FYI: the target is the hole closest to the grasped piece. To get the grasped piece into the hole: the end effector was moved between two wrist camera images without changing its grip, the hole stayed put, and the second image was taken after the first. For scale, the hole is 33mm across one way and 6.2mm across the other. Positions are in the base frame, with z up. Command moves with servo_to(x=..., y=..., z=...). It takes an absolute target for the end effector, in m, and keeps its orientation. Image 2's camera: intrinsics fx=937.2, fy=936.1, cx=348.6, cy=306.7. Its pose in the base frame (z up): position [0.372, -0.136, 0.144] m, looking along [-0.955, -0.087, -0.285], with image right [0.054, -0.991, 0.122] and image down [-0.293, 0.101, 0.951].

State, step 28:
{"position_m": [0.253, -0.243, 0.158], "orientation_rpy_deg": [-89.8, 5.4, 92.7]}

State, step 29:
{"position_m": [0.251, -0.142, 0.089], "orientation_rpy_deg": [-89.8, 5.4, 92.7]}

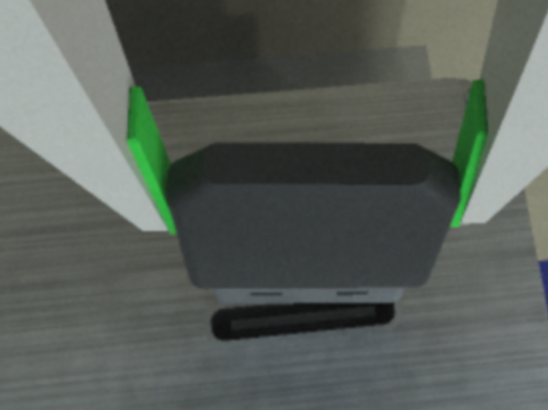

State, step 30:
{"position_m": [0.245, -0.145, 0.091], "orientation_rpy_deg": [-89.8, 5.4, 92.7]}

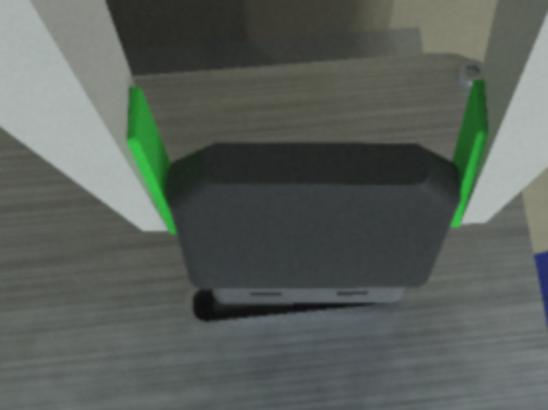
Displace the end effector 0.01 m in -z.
servo_to(x=0.245, y=-0.145, z=0.081)
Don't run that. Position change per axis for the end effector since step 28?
[-0.008, 0.098, -0.067]
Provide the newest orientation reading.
[-89.8, 5.4, 92.7]
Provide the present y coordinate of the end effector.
-0.145
